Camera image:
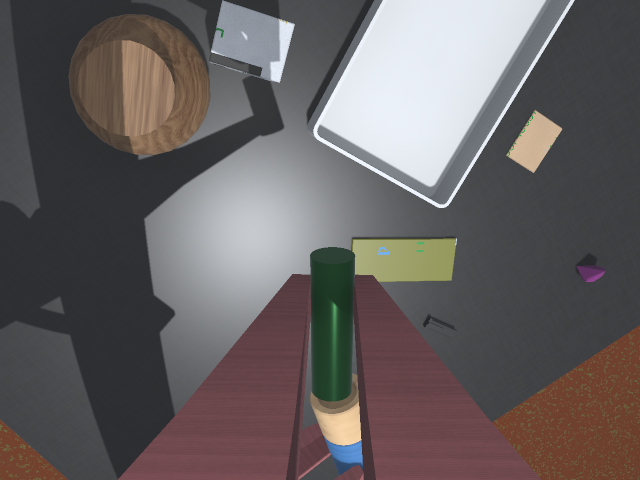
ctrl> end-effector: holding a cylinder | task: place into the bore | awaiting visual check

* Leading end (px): (331, 388)
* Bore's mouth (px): (337, 391)
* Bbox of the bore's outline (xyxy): [317, 376, 356, 407]
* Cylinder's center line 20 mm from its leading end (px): (332, 324)
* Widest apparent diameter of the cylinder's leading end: 41 px
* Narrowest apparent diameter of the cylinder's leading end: 25 px
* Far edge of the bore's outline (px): (332, 378)
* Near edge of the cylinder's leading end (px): (336, 401)
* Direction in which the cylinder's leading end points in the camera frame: [0.00, 0.93, 0.36]
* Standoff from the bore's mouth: 6.2 mm
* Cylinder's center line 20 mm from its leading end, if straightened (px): (312, 335)
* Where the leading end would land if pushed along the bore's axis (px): (337, 404)
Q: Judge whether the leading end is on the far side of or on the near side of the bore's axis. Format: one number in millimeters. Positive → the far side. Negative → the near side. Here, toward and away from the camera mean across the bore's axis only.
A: -4.3
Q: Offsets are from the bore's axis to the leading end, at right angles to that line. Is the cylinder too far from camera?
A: No
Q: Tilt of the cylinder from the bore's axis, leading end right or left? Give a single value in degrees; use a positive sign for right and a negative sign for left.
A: -17
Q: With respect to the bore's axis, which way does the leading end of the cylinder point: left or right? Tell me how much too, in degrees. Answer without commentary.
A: 17° left
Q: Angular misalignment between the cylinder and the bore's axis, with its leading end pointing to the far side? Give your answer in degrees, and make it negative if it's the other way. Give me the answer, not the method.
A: -8
